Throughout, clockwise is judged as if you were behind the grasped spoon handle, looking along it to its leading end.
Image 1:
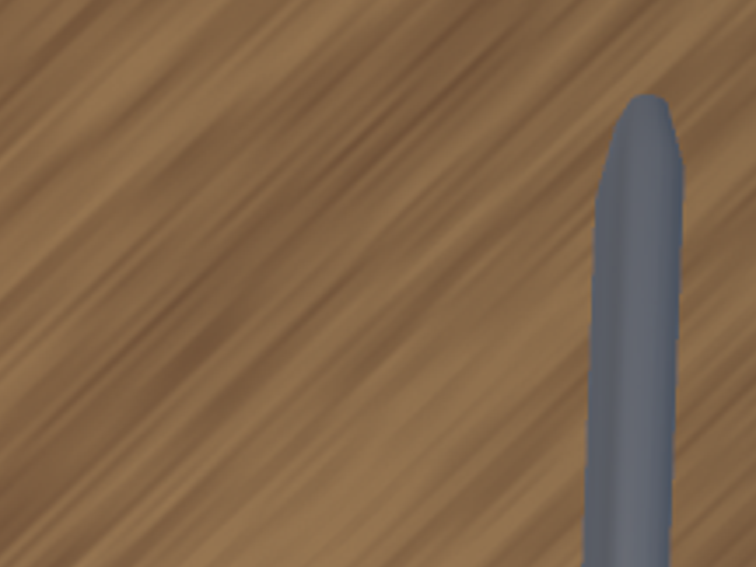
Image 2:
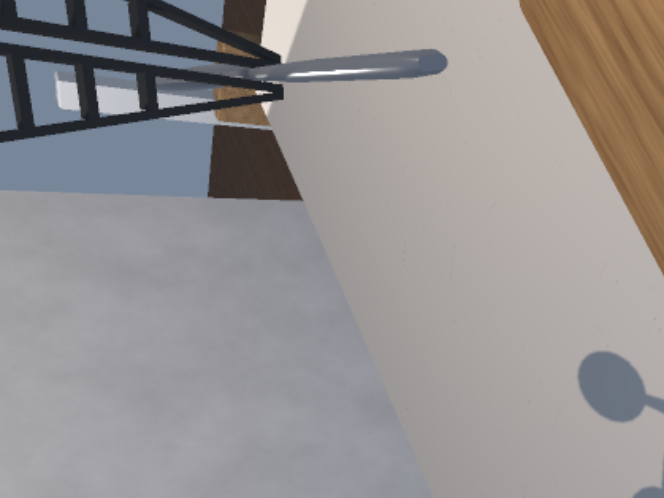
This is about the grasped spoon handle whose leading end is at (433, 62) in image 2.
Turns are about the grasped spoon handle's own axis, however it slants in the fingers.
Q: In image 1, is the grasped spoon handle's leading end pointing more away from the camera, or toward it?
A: away
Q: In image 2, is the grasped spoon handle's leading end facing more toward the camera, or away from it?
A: toward
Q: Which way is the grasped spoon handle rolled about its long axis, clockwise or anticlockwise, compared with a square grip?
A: clockwise
